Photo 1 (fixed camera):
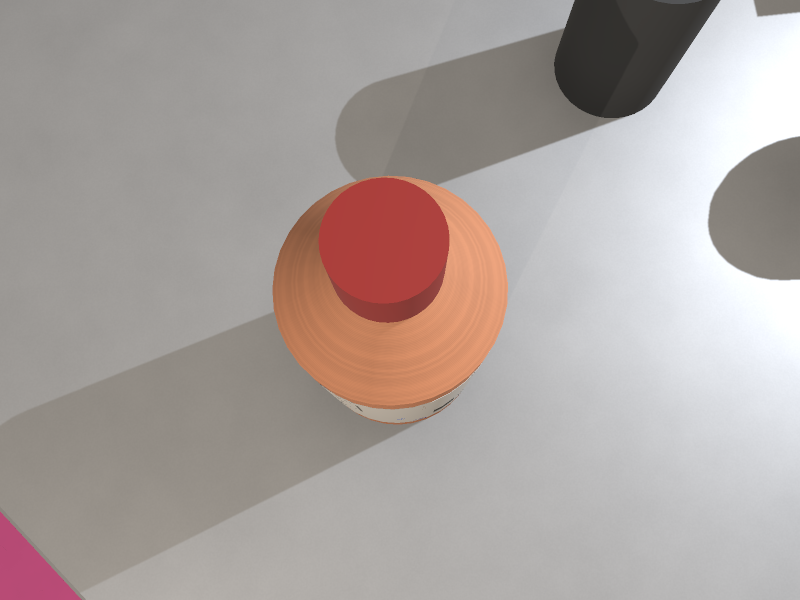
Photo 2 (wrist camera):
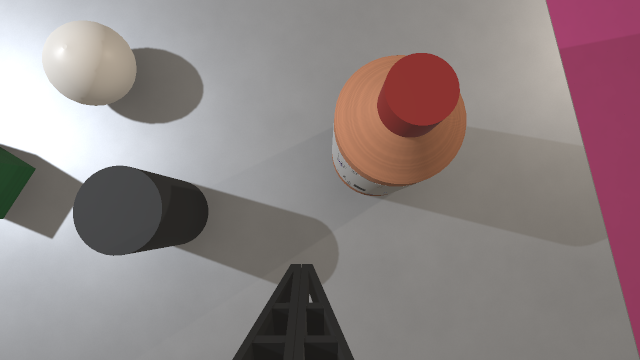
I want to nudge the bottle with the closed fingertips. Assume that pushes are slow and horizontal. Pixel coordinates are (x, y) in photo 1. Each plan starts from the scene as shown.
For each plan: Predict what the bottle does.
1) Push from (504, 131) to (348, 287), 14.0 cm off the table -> It starts to tip over.
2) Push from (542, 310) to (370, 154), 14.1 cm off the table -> It starts to tip over.
